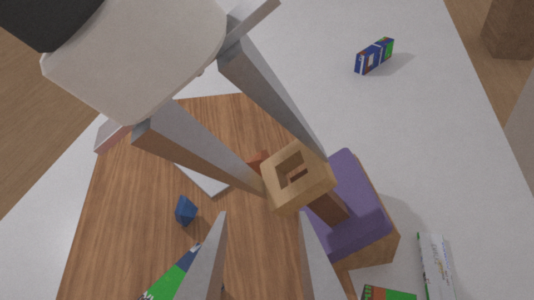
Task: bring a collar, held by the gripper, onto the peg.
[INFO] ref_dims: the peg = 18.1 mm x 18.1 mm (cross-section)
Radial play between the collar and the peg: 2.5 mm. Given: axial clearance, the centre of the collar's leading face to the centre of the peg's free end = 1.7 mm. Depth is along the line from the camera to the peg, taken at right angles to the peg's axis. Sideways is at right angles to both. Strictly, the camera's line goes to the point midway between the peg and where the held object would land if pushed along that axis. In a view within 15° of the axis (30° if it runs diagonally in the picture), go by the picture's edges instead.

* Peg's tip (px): (302, 180)
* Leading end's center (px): (301, 178)
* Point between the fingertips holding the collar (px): (296, 174)
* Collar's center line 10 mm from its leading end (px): (293, 171)
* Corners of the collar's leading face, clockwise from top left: (269, 172), (318, 139), (338, 185), (282, 220)
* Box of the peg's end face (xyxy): [289, 165, 316, 195]
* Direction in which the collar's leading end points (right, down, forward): [0.60, 0.52, 0.61]
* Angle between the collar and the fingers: 0 degrees
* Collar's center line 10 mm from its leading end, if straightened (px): (293, 171)
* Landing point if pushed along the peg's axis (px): (302, 179)

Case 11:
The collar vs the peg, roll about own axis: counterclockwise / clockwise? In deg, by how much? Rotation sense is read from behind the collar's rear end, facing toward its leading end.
Clockwise, 1 degree

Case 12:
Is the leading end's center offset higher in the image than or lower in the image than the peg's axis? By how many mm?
Higher, 0.3 mm

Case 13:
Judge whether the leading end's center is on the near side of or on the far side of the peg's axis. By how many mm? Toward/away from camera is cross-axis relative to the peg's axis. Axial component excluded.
Far side, 1.2 mm

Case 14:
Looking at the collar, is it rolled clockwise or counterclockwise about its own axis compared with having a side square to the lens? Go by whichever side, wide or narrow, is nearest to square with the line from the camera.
Clockwise
